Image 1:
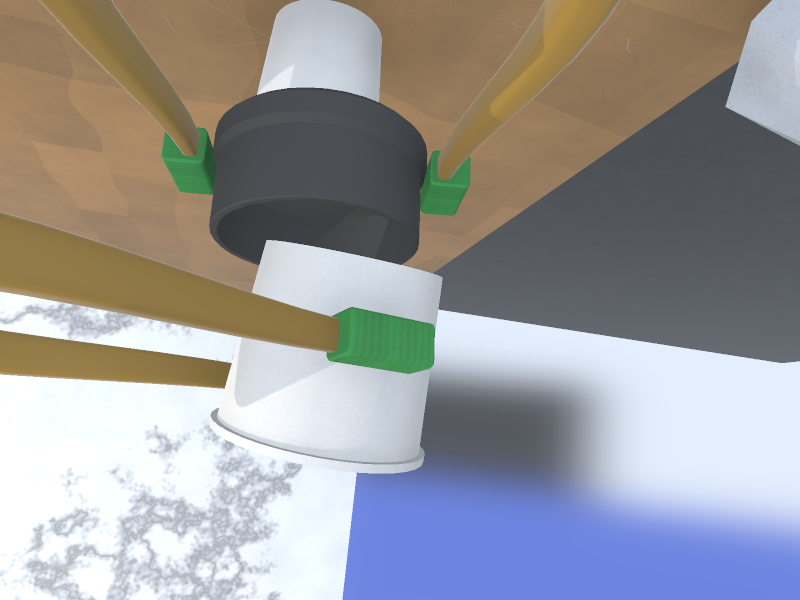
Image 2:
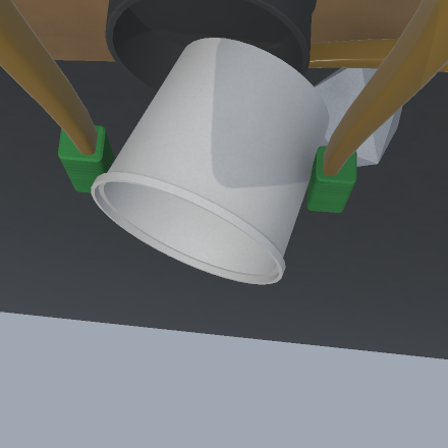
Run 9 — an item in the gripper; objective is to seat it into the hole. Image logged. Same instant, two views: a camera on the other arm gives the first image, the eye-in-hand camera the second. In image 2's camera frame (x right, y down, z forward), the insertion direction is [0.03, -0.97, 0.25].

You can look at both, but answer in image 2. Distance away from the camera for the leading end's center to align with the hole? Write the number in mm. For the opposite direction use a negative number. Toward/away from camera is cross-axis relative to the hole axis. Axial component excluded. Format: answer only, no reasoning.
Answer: -4.9

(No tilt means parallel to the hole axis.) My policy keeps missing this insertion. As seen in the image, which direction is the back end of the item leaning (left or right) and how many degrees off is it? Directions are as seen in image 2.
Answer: Left, 19 degrees

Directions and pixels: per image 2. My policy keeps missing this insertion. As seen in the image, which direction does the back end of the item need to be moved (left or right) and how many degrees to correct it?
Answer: Right, 19 degrees
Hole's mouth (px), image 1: (315, 242)
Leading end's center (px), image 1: (355, 260)
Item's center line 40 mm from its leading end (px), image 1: (322, 417)
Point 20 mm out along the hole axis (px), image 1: (309, 315)
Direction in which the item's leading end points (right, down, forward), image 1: [0.20, -0.98, 0.01]
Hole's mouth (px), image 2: (209, 55)
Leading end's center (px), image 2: (254, 95)
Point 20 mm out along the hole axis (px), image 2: (204, 121)
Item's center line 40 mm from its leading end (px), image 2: (196, 218)
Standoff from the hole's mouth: 7.6 mm
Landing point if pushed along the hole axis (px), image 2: (256, 71)
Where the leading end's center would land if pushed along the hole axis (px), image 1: (356, 232)
